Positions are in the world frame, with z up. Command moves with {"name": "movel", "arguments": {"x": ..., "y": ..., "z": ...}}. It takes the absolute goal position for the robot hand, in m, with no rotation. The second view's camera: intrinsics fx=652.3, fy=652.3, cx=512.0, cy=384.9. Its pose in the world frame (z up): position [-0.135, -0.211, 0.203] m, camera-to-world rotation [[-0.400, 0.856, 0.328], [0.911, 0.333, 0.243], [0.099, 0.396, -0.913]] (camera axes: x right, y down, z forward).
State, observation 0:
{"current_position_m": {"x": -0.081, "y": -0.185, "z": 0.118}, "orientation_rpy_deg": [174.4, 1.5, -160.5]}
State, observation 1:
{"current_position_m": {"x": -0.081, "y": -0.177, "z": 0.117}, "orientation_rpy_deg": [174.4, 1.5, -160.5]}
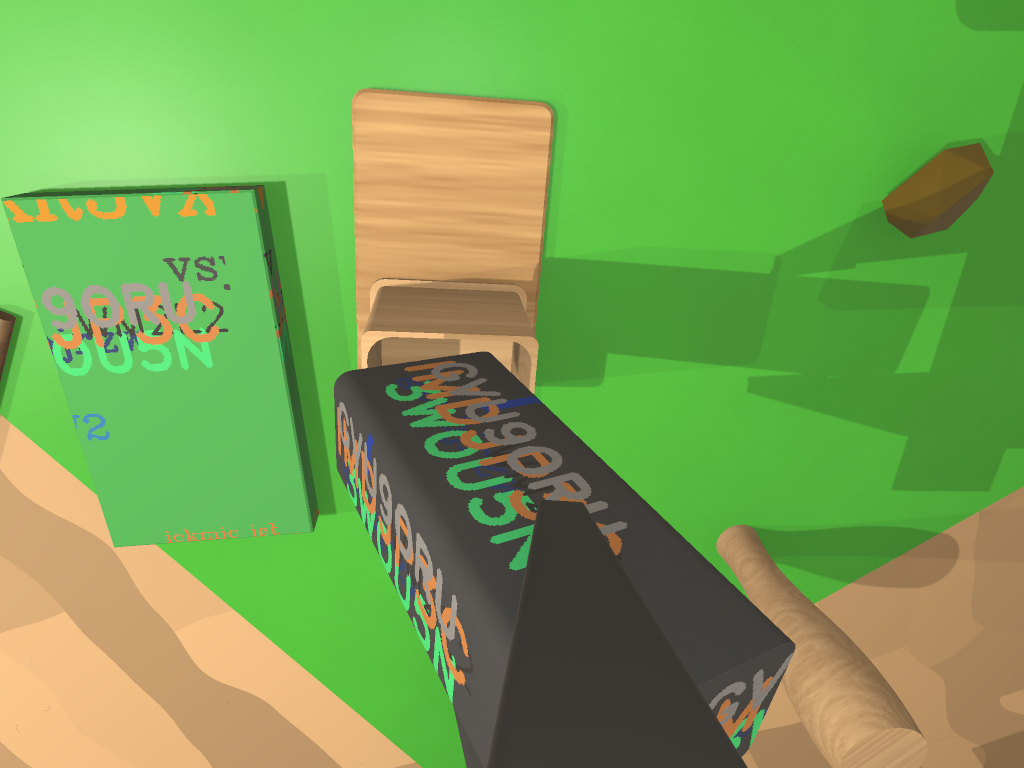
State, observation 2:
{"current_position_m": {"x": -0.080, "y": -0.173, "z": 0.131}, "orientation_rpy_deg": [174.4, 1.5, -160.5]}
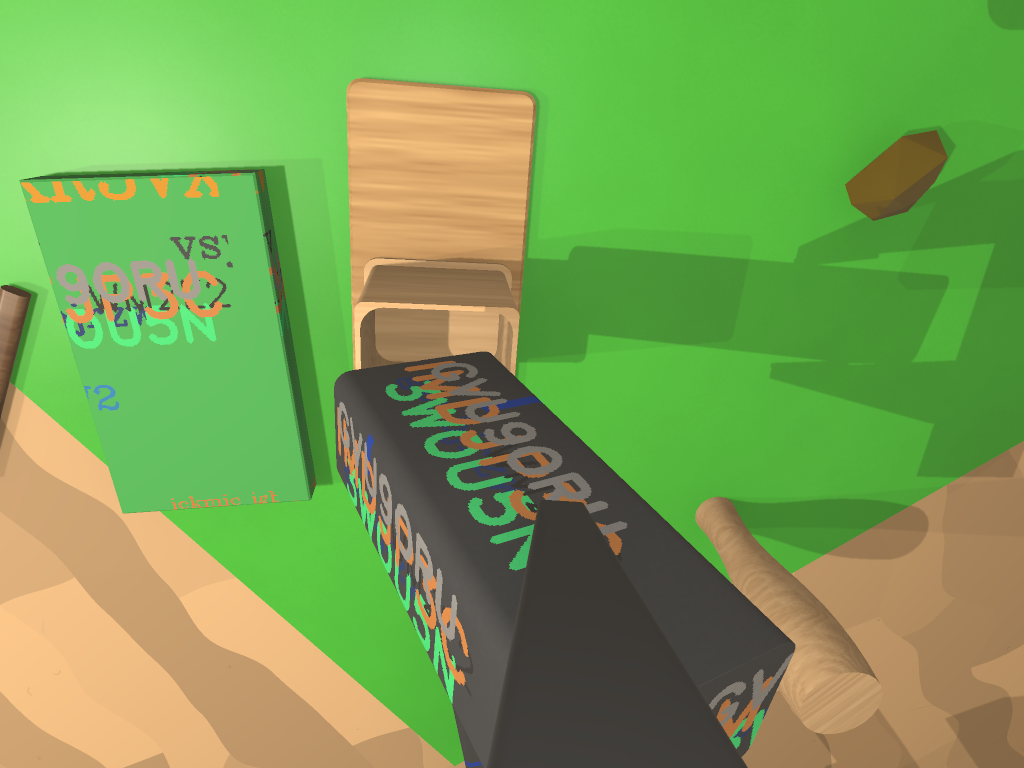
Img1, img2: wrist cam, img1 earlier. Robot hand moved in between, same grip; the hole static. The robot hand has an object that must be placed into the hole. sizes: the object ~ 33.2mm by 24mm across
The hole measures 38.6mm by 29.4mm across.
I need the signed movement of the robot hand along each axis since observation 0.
{"x": 0.001, "y": 0.012, "z": 0.013}
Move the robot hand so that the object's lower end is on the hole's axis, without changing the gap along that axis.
{"name": "movel", "arguments": {"x": -0.077, "y": -0.168, "z": 0.131}}
